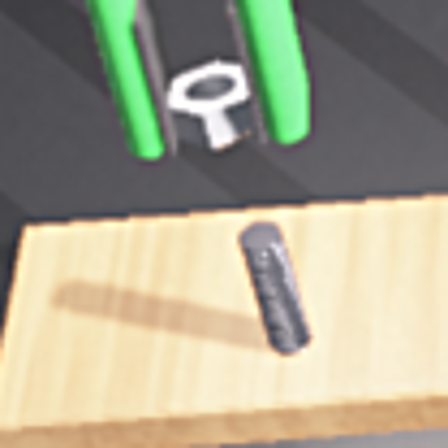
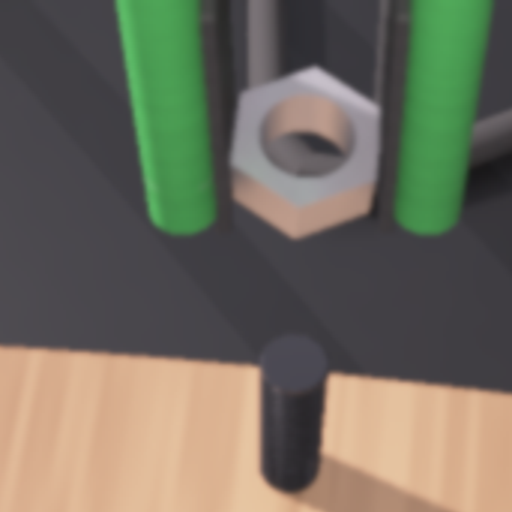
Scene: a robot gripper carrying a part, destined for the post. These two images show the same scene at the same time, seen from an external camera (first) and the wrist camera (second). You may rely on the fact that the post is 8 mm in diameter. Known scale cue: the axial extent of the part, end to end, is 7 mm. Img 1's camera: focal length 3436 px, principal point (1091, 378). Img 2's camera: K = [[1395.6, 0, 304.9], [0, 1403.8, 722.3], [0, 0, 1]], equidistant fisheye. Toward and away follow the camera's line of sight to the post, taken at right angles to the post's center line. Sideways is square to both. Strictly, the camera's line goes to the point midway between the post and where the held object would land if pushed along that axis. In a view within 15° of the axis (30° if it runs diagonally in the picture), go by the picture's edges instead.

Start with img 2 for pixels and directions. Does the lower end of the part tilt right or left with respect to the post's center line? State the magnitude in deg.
Left, 1.9°
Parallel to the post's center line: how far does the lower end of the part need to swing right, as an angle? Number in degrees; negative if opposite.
1.9
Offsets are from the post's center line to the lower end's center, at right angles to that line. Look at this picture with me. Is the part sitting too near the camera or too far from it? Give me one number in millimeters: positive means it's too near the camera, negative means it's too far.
-3.9 mm
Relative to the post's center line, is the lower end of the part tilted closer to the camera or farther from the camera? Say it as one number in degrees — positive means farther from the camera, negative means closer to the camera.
10.6
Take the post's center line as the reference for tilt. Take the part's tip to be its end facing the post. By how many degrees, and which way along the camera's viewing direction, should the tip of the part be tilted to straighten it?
10.6° toward the camera
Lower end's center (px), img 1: (220, 123)
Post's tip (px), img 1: (259, 234)
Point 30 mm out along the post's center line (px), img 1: (220, 104)
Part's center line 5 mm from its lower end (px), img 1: (213, 97)
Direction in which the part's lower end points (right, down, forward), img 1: [0.09, 0.79, 0.61]
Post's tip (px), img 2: (294, 362)
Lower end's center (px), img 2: (303, 170)
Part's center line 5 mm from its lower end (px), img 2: (306, 145)
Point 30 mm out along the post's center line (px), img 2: (302, 199)
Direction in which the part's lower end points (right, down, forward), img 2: [-0.06, 0.09, 0.99]
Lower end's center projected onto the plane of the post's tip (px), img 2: (295, 332)
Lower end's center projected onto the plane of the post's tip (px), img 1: (259, 250)
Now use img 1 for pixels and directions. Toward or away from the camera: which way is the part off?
Toward the camera
